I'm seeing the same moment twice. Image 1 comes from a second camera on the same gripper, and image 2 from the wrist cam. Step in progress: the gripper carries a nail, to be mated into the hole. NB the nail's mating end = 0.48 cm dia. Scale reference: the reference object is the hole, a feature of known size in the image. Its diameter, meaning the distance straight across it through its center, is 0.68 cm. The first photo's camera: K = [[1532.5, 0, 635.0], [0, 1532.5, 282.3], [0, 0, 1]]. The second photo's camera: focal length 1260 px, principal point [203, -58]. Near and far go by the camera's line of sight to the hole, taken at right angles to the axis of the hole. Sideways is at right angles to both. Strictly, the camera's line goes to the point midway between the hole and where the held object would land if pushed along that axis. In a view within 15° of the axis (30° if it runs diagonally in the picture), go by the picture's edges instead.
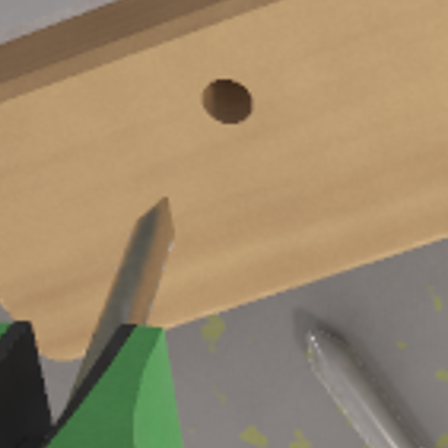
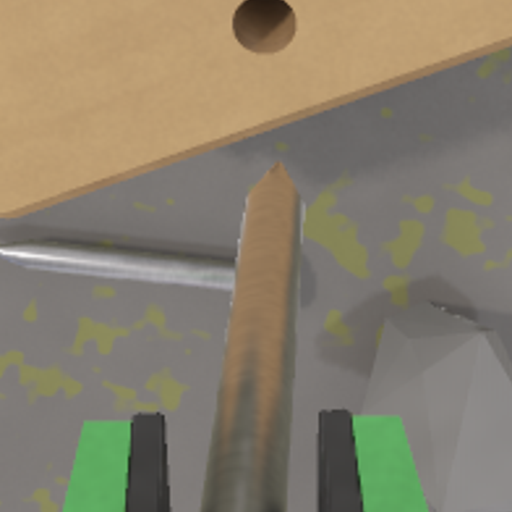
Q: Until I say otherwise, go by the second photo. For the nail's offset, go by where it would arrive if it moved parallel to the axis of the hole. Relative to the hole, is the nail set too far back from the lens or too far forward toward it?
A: Too far back from the lens, 1.9 mm.
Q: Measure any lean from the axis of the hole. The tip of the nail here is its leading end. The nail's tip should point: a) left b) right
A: a
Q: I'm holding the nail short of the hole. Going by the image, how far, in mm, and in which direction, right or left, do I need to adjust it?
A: 1.6 mm, left
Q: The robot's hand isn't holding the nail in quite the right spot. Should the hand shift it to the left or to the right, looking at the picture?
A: It should shift it to the left.
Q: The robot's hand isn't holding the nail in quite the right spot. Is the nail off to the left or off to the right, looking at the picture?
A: It's off to the right.
